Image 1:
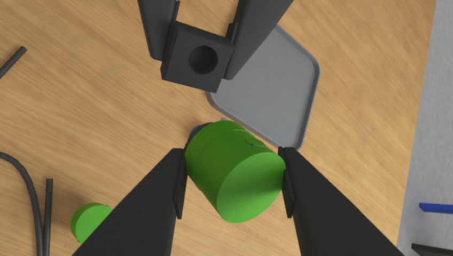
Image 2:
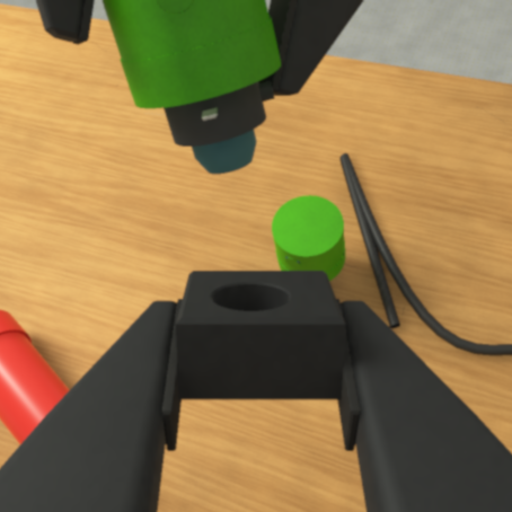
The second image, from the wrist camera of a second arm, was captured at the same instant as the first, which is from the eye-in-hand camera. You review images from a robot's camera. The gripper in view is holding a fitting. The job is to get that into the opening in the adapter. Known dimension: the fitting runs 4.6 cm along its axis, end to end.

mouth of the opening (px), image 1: (203, 60)
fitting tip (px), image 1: (198, 134)
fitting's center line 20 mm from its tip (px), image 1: (218, 154)
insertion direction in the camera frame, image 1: [-0.25, -0.53, 0.81]
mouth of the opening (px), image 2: (250, 295)
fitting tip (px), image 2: (229, 164)
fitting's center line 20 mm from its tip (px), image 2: (205, 76)
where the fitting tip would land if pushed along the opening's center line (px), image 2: (230, 249)
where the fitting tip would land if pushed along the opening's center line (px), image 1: (192, 114)
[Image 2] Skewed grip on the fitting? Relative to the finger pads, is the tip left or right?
right
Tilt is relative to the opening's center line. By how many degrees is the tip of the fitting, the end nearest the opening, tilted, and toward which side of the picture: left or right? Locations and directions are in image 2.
14° to the right
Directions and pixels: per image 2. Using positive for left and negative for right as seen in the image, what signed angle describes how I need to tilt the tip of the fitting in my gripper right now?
14°
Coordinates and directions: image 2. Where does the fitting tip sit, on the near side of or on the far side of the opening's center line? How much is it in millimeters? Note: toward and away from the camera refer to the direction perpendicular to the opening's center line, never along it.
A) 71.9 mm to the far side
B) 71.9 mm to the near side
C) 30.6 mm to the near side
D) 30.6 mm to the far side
D
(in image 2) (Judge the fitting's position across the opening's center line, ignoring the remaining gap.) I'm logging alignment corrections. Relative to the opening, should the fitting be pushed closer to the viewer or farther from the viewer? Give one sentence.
It should be pushed closer to the viewer.
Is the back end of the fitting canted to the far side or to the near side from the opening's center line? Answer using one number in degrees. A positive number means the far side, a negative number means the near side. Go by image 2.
-9
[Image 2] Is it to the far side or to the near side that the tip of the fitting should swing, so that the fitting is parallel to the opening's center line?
near side
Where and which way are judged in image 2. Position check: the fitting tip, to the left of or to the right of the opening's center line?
left
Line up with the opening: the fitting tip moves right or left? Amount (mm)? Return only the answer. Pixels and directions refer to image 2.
4.2 mm right
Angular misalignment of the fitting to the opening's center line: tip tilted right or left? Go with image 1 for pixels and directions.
left
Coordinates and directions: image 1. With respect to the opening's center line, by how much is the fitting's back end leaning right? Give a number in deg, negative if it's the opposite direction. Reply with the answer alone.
+17
